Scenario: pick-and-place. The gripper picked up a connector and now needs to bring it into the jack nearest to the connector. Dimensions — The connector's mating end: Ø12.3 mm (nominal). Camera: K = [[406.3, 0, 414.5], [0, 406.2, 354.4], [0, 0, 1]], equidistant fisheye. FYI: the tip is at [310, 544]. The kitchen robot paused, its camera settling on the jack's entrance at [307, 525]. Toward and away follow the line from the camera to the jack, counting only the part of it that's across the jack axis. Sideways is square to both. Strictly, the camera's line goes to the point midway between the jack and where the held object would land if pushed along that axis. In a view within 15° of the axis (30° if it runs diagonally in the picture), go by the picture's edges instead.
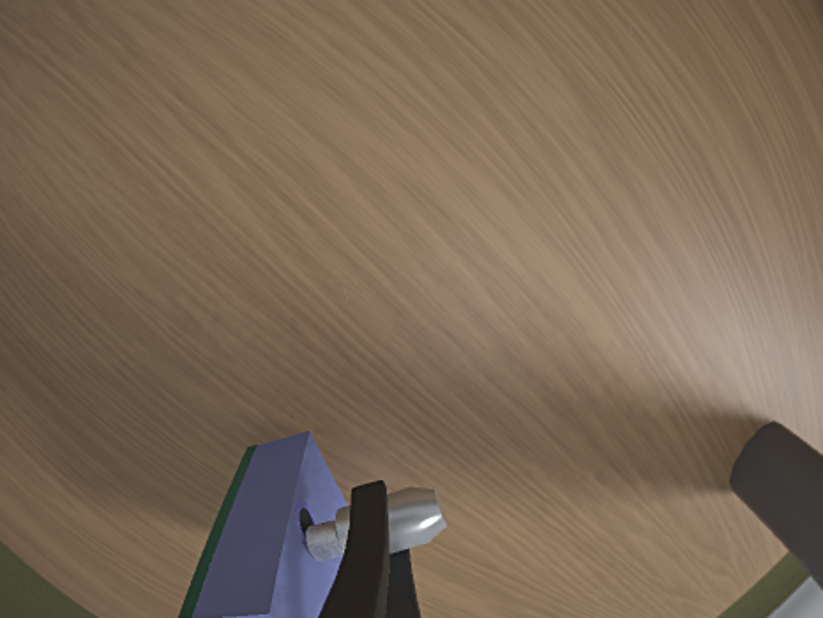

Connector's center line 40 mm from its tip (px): [425, 512]
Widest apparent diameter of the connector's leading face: 25 px
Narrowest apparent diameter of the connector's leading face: 11 px
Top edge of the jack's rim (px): [303, 507]
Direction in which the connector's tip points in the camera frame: [-0.94, 0.34, 0.04]
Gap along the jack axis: 2.3 mm
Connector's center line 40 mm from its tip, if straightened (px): [427, 517]
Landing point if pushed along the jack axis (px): [304, 546]
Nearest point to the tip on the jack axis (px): [313, 523]

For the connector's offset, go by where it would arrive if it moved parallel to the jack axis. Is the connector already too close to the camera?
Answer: Yes

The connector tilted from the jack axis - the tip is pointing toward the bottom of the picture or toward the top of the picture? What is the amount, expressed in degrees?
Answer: Down, 2°

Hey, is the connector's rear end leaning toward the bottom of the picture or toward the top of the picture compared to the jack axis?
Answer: Up

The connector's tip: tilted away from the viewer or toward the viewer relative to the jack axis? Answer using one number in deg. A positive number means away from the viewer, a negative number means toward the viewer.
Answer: 2
